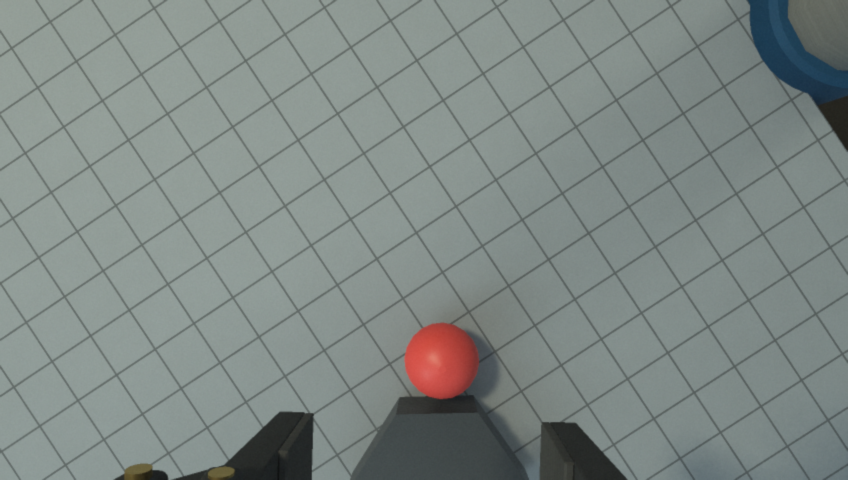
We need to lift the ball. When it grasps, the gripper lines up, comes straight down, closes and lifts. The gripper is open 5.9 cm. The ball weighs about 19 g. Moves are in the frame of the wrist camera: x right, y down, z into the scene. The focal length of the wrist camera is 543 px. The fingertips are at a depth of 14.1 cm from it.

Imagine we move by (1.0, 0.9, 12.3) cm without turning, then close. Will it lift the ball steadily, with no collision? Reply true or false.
false

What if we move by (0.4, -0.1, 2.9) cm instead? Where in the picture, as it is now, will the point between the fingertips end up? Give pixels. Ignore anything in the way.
(437, 417)
